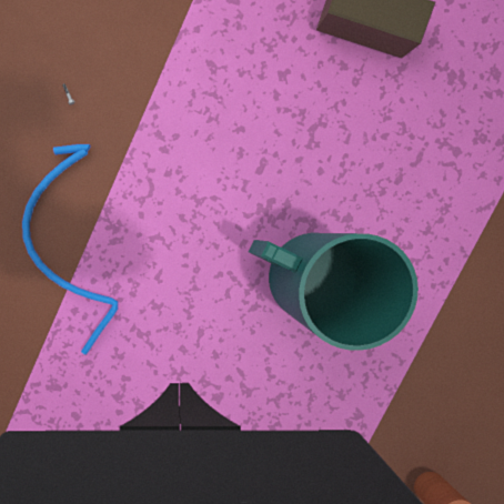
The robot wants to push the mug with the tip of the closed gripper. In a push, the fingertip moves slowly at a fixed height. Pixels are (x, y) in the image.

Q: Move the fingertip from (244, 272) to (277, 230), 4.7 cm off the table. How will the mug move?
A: It slides, and turns clockwise by about 30° (seen from above).
